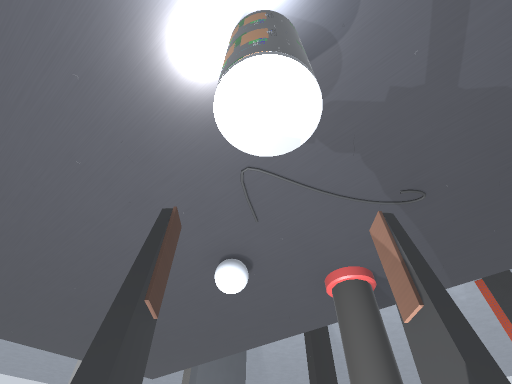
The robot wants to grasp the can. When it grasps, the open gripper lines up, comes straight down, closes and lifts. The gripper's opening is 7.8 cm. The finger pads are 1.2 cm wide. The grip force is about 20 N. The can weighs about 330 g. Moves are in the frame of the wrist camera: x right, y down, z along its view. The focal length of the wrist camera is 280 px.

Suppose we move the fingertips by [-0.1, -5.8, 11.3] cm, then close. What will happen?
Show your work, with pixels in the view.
Open fingertips: [216, 132] and [313, 134]
Their height above the table: 8.2 cm
Way in: clear.
The fingers overlap it by 4.0 cm from their tips.
They meet a corner or a slope.
That's too steep for friction to hold.
Answer: It slips out as the fingers close.

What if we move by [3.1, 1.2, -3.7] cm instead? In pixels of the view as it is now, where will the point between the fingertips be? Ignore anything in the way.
[403, 277]

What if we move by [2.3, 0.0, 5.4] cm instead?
[308, 210]
